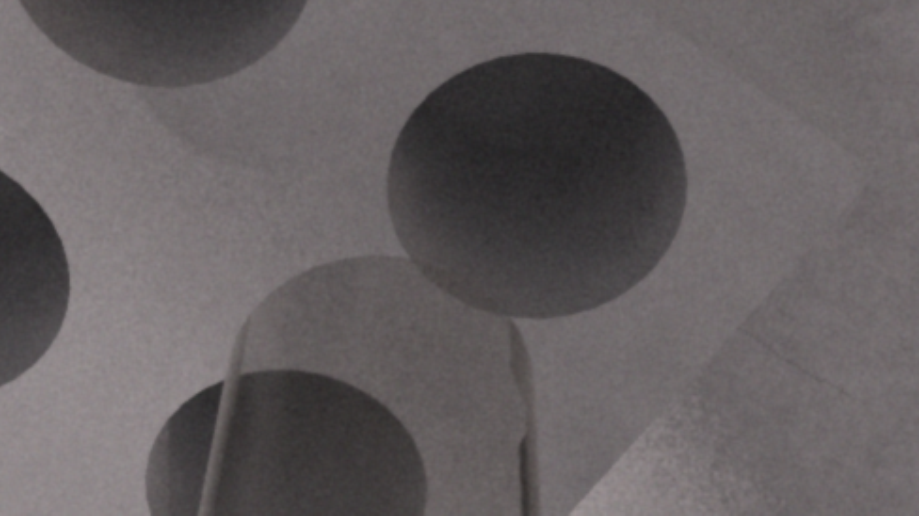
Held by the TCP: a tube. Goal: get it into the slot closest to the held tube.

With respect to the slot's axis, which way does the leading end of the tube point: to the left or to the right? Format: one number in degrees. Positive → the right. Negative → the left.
0
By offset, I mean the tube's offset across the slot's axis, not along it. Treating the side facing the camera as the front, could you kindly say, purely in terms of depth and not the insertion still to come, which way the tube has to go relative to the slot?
Toward the front
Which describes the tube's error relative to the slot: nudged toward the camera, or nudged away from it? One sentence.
It's nudged away from the camera.
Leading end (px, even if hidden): (381, 382)
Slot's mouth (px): (536, 189)
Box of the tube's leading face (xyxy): [243, 261, 518, 496]
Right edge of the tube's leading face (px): (518, 383)
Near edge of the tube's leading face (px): (379, 261)
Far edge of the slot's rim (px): (533, 318)
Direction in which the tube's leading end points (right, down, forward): [0.00, -0.39, 0.92]
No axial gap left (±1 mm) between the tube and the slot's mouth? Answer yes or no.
No
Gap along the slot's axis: 2.24 cm
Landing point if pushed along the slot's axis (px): (392, 227)
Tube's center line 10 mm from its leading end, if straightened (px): (375, 466)
